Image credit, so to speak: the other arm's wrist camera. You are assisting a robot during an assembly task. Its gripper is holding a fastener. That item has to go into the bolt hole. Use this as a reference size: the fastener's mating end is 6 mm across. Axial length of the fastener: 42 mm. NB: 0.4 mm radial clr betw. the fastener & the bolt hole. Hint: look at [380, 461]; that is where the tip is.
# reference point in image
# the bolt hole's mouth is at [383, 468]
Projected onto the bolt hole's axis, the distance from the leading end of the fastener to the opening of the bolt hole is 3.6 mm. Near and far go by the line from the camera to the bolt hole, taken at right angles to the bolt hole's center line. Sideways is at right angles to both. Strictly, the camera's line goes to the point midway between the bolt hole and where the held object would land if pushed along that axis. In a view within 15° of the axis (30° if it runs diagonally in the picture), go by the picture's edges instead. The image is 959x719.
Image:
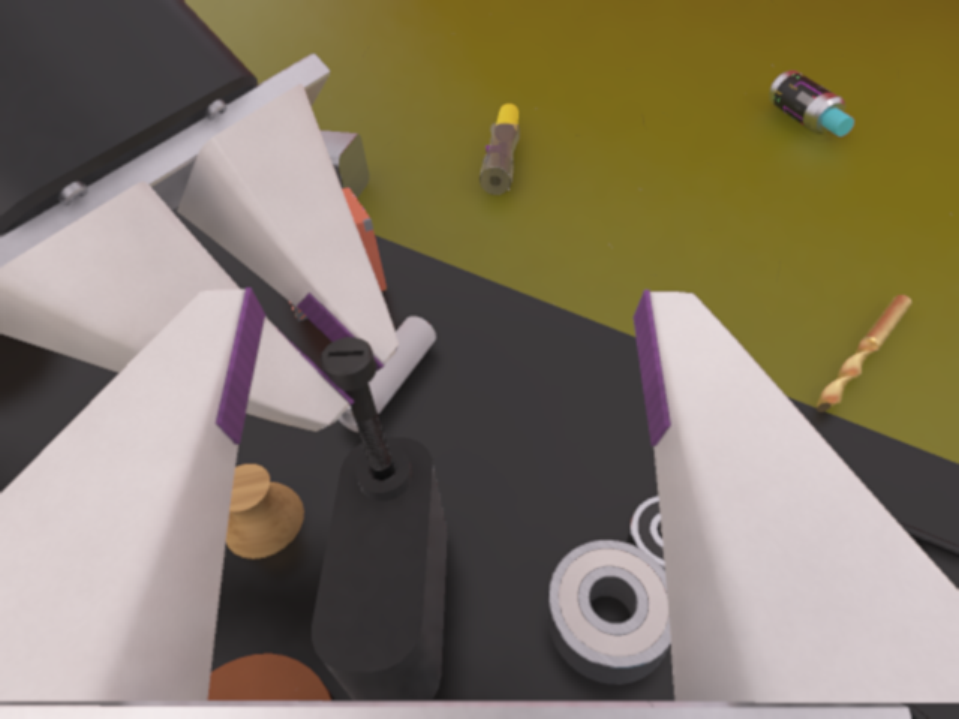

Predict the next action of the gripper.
It's lined up and straight, so guide it straight in.
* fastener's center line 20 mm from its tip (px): [365, 415]
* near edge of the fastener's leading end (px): [383, 469]
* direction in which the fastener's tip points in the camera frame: [0.06, 0.68, 0.73]
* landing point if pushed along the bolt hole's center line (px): [383, 468]
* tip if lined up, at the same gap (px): [380, 461]
